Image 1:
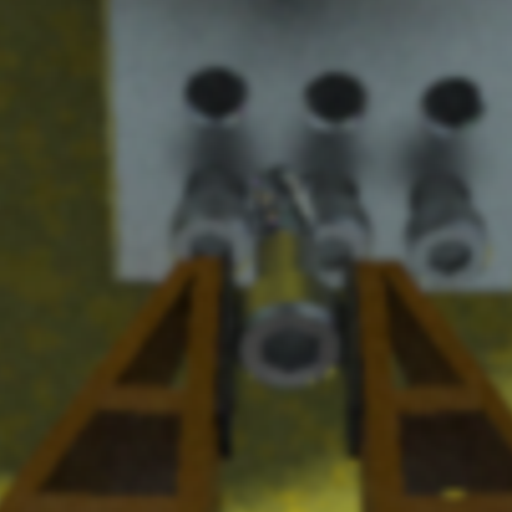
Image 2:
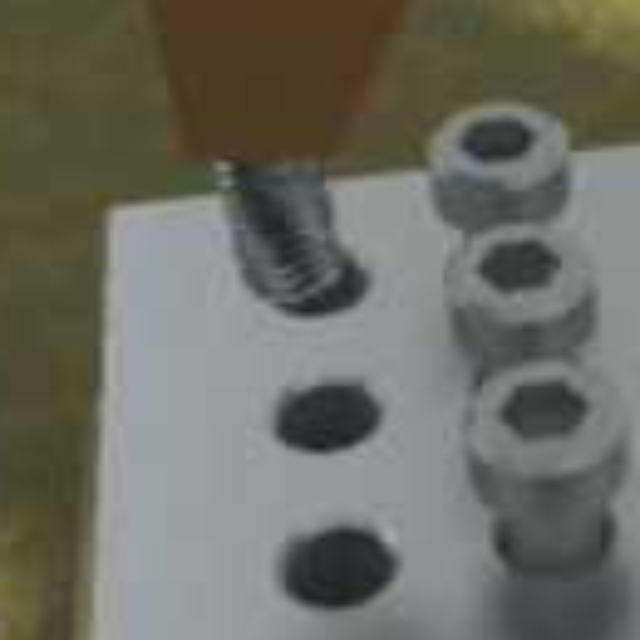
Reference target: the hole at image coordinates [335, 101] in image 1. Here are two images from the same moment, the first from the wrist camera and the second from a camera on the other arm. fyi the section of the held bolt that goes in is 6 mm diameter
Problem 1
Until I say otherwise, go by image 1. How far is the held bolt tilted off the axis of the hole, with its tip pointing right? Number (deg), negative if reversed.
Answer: -2

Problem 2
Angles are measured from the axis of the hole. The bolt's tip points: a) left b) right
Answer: a

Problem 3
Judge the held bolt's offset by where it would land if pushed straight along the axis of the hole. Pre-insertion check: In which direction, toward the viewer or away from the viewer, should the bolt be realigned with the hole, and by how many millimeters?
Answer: Away from the viewer, 0.7 mm
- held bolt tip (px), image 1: (282, 187)
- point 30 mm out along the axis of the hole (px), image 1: (345, 283)
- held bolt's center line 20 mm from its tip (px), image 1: (289, 325)
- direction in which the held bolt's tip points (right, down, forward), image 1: [-0.08, -0.50, 0.86]
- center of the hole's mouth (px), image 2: (327, 411)
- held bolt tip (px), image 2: (291, 272)
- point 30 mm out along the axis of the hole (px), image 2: (261, 21)
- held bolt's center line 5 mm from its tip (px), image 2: (277, 202)
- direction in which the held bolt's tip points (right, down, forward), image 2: [0.06, 0.79, 0.60]
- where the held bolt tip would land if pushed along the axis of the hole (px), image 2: (326, 475)
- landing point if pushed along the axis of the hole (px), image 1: (283, 97)

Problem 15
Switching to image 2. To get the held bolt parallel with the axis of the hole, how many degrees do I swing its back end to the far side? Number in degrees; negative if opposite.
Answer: -2
